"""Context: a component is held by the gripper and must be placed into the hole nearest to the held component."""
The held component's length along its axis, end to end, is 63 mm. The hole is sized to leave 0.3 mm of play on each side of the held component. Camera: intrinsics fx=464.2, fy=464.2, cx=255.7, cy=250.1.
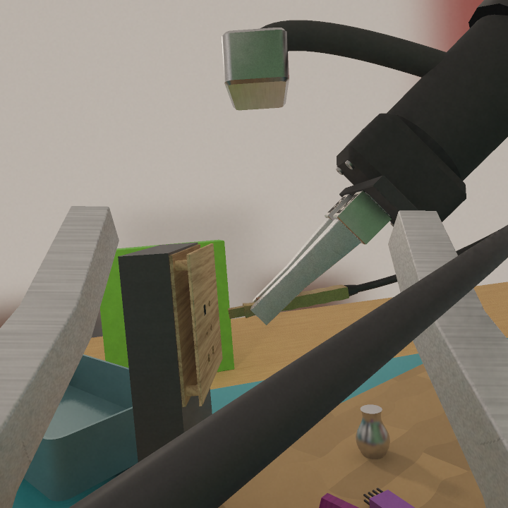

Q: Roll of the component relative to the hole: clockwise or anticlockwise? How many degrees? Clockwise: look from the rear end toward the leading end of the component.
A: Unclear from this view: somewhere between 45° clockwise and 6° anticlockwise. A closer look or another angle would help.

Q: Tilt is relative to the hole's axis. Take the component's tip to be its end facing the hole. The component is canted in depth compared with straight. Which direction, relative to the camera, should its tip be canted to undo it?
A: Away from the camera

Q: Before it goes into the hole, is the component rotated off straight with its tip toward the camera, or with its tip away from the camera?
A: It's rotated with its tip toward the camera.

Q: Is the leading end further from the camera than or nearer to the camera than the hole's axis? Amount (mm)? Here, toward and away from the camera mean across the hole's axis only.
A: Can't tell exactly from this view: somewhere between 2.0 mm nearer and 10.0 mm further. I'd look again from closer, or from another side.

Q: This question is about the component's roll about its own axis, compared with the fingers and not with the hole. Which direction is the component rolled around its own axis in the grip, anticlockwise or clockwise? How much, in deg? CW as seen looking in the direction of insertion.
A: Can't tell exactly from this view: somewhere between 38° clockwise and 12° anticlockwise. A closer look or another angle would help.

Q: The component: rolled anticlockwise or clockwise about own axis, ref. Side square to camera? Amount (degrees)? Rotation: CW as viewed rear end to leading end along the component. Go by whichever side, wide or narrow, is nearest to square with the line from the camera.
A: Can't tell exactly from this view: somewhere between 25° clockwise and 26° anticlockwise. I'd look again from closer, or from another side.

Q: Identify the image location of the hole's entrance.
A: (204, 309)

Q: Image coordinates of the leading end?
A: (228, 313)

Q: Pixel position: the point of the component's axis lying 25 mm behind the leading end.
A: (276, 304)

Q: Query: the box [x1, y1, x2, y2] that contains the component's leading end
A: [227, 308, 229, 319]

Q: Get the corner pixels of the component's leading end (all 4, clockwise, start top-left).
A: (227, 308), (228, 310), (229, 319), (229, 317)

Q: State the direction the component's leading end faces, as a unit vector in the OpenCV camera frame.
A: [-0.98, 0.18, -0.10]

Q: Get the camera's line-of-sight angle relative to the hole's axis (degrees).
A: 79

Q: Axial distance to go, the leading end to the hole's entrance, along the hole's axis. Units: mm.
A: 12.0 mm

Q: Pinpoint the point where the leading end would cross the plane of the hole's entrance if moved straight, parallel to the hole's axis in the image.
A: (205, 315)

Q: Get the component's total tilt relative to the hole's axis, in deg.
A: 12
